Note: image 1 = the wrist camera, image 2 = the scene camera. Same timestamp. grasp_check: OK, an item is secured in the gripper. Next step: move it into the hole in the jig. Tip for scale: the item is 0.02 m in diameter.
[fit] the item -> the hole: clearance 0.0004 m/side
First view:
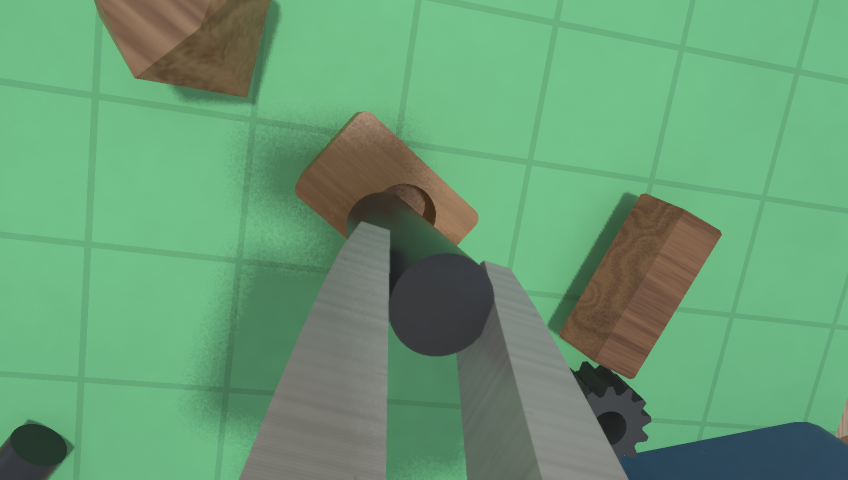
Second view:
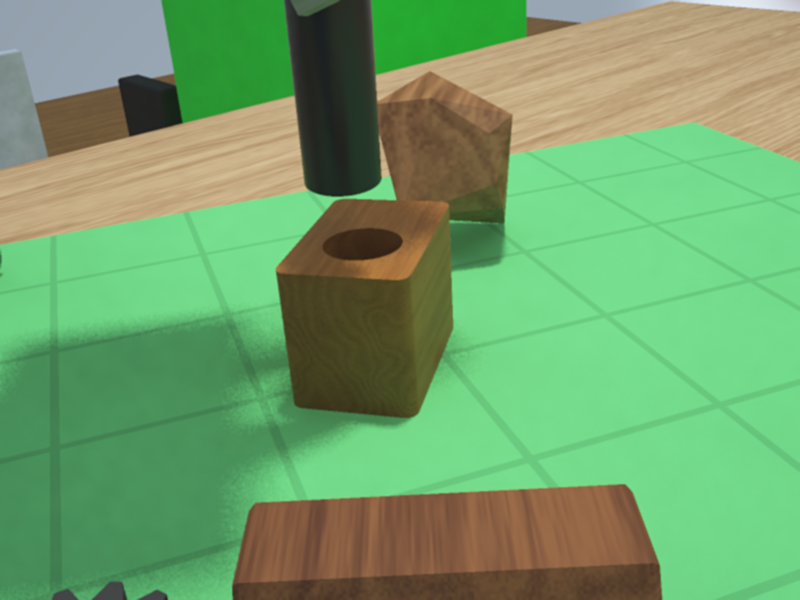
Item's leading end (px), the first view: (380, 226)
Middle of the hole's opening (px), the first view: (403, 216)
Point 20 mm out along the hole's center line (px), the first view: (411, 228)
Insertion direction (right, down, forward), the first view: [-0.15, -0.20, 0.97]
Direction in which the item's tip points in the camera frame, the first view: [-0.24, -0.23, 0.94]
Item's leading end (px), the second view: (343, 179)
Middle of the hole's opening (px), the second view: (362, 243)
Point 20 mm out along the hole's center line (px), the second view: (356, 169)
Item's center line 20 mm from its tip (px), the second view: (336, 104)
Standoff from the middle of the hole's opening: 15.0 mm
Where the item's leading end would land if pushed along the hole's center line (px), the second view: (348, 233)
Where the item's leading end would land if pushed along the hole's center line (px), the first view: (376, 216)

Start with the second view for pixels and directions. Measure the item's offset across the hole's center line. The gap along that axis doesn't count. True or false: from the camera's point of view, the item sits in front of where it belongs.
False

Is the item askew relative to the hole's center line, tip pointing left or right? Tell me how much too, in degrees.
1° left

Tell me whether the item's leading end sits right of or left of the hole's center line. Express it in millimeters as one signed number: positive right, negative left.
-3.5

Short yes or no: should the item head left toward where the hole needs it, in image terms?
No
